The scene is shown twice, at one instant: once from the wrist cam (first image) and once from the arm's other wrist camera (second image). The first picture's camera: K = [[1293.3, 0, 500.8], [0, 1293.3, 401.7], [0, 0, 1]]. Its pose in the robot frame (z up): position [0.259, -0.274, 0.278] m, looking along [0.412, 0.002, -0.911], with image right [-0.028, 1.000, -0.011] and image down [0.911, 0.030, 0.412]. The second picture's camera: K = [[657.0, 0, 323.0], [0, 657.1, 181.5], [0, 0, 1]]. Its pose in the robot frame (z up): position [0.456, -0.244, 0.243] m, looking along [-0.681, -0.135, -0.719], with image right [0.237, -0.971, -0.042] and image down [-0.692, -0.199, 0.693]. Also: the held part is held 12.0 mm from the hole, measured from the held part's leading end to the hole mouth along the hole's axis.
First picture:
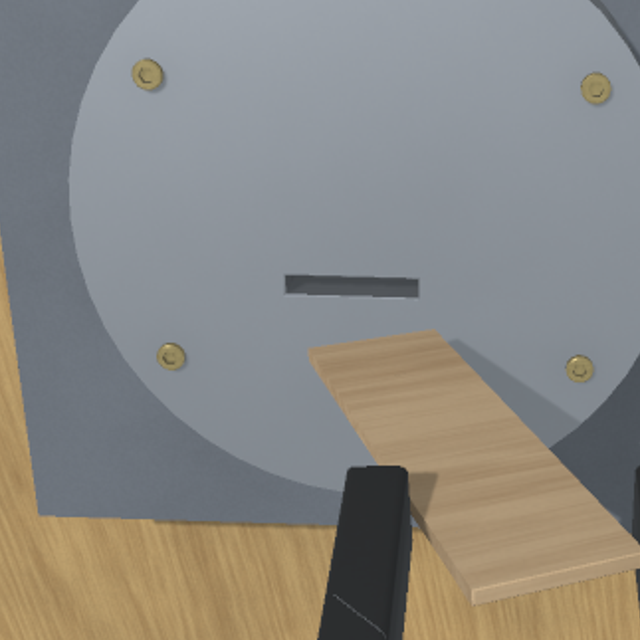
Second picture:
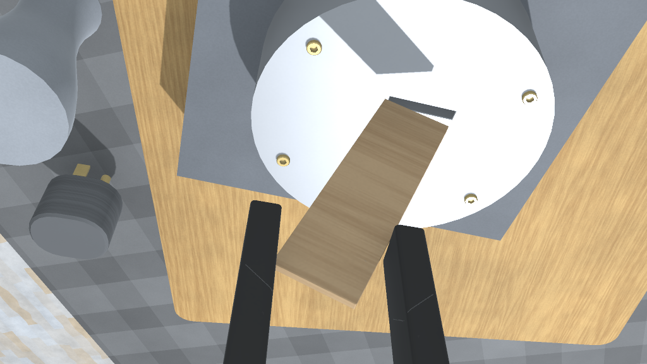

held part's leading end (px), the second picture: [415, 114]
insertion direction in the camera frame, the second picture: [0.04, -0.69, 0.72]
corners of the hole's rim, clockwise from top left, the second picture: [390, 96], [455, 111], [451, 119], [386, 104]
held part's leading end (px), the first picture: [372, 344]
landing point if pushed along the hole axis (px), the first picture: [379, 318]
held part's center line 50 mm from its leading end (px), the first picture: [478, 475]
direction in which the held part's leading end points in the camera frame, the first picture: [-0.36, -0.38, 0.85]
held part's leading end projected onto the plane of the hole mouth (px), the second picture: [413, 91]
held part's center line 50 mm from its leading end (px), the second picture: [356, 212]

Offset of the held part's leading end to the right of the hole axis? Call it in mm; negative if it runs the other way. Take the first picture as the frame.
6.0

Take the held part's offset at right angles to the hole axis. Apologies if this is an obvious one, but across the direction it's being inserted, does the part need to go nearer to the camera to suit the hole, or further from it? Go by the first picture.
nearer

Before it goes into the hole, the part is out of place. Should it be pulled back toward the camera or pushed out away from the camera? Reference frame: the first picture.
Pulled back
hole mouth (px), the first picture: [351, 287]

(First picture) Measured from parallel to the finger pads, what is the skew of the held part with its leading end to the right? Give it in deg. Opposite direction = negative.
-22

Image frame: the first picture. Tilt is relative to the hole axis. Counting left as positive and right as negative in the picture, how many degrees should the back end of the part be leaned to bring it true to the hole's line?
21°

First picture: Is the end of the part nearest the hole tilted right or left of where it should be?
left
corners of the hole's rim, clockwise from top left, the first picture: [285, 275], [418, 279], [418, 298], [285, 294]

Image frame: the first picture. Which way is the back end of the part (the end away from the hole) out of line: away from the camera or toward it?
Toward it

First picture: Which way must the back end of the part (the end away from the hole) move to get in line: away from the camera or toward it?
Away from the camera
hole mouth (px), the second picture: [421, 108]
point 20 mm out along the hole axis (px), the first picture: [337, 329]

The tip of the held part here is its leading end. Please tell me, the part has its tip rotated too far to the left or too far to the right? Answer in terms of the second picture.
Too far to the right.

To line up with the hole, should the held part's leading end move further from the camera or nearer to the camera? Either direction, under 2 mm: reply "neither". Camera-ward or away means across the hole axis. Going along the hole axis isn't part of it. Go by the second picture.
further

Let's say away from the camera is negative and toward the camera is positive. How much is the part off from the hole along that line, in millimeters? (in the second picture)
+7.0 mm

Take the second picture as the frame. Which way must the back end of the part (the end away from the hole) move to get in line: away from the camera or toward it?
Away from the camera

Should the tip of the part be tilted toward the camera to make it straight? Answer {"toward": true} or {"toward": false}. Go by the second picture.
{"toward": true}
